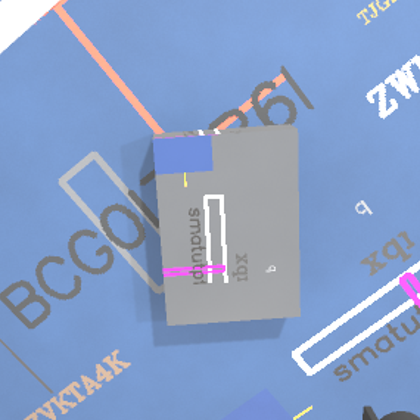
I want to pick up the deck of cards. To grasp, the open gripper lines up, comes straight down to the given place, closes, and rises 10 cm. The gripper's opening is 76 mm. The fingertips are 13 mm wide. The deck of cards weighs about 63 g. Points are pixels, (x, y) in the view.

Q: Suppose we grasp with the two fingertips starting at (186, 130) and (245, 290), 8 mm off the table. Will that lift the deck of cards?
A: No.
